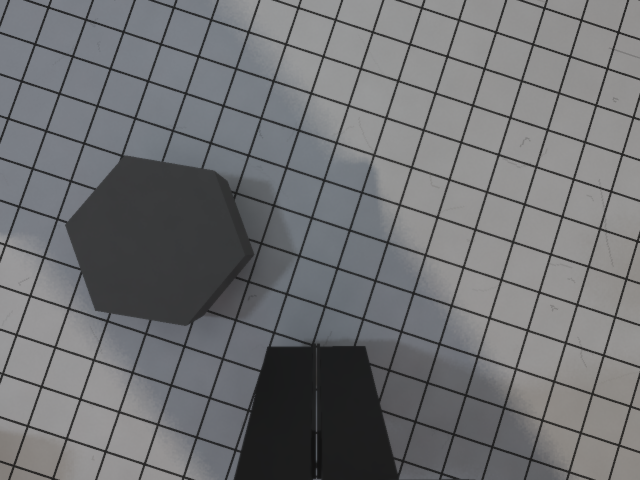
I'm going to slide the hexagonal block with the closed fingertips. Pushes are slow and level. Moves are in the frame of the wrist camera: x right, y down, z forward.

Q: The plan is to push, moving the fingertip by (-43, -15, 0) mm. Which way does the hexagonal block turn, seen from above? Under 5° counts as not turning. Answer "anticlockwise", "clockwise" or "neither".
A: clockwise

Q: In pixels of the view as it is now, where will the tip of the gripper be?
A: (169, 313)

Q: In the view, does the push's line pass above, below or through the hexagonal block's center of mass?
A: Below it
